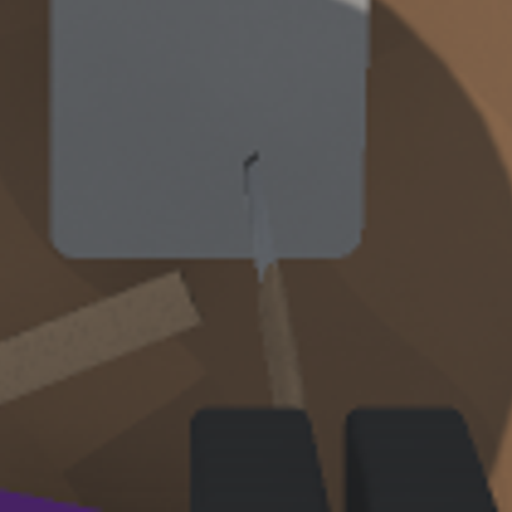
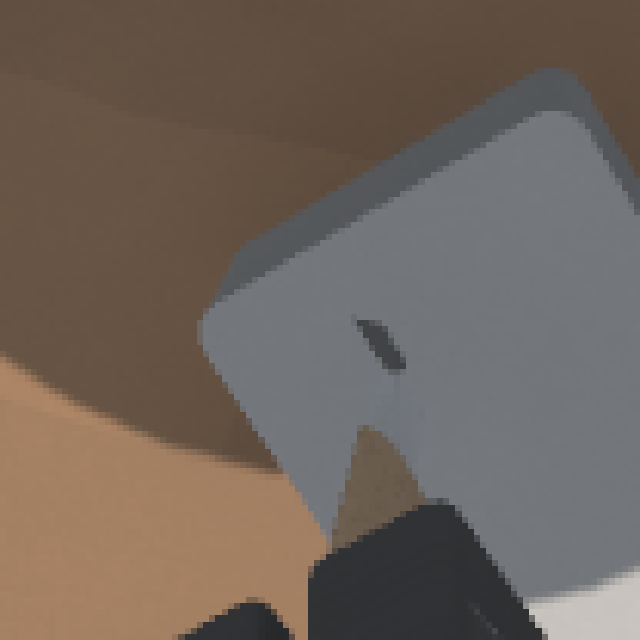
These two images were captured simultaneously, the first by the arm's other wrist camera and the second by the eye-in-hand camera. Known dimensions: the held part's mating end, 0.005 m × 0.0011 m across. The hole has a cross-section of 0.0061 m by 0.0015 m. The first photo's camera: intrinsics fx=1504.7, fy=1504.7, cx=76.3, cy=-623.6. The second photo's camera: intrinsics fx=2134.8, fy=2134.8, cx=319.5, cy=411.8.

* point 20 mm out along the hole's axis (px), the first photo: (277, 335)

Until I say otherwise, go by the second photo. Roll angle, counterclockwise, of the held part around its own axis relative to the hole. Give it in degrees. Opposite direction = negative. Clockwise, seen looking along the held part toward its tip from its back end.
0
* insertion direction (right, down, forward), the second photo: [0.10, -0.33, 0.94]
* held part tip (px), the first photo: (251, 183)
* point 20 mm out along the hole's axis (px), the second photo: (362, 446)
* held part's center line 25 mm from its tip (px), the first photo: (288, 397)

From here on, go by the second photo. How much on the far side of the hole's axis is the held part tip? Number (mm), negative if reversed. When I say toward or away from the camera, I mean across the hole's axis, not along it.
1.6

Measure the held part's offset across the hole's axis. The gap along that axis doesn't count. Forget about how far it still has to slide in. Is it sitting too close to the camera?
No
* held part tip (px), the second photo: (406, 394)
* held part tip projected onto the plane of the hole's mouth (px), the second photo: (409, 375)
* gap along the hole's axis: 4.3 mm
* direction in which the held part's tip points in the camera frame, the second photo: [0.10, -0.33, 0.94]
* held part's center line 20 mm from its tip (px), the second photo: (385, 503)
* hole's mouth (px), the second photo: (384, 348)
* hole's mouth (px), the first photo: (250, 177)
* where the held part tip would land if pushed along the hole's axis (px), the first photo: (246, 153)

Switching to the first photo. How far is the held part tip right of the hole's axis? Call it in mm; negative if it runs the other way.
0.0
